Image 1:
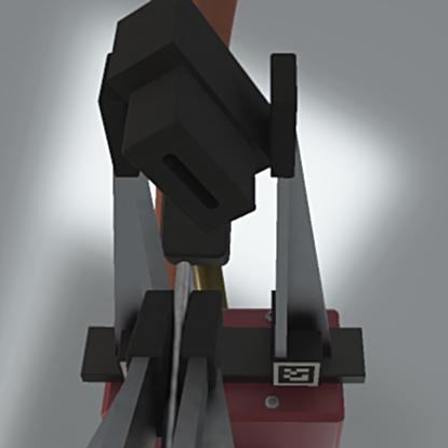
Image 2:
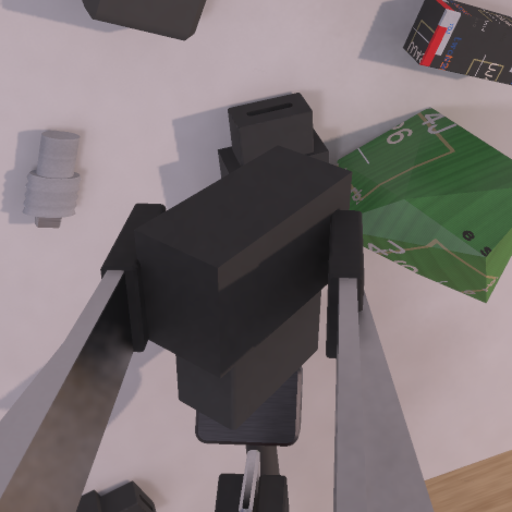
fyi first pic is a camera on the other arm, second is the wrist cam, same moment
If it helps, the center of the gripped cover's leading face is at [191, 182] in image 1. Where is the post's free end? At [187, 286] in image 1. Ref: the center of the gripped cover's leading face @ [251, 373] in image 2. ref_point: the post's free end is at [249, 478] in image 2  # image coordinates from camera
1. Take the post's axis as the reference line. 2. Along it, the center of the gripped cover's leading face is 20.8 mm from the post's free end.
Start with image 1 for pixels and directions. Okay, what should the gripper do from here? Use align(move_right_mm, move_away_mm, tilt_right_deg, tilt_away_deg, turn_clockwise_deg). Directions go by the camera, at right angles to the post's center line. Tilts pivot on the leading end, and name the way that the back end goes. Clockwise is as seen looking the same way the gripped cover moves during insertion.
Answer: align(0.9, 9.0, 1, -4, -32)

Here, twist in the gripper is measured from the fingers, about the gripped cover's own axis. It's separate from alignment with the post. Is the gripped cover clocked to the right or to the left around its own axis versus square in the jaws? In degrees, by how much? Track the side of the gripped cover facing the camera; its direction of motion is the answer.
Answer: left, 31.8 degrees
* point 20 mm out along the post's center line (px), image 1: [193, 213]
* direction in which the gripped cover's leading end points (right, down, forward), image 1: [0.02, 0.77, -0.64]
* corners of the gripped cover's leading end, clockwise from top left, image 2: [176, 399], [265, 322], [319, 348], [234, 432]
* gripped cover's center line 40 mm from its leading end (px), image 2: [251, 210]
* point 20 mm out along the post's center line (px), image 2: [248, 406]
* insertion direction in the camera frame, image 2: [-0.04, 0.88, 0.47]
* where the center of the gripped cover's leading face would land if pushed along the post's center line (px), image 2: [252, 446]
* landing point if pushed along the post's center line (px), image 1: [185, 258]
